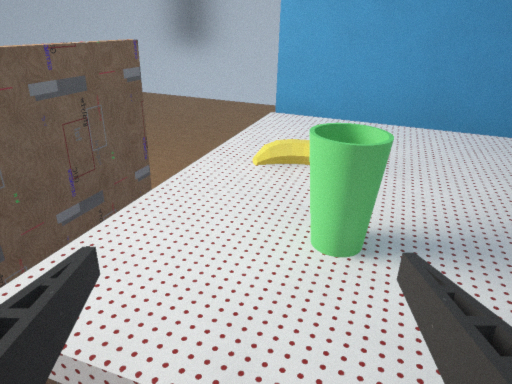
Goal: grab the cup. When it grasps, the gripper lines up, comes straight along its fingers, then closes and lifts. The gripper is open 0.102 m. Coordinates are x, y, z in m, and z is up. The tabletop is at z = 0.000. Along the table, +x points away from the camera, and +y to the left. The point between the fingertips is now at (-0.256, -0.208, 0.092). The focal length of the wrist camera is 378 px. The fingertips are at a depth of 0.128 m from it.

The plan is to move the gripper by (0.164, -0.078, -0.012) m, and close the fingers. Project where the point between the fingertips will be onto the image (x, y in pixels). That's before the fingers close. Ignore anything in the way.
(357, 150)

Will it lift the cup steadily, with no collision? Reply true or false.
true
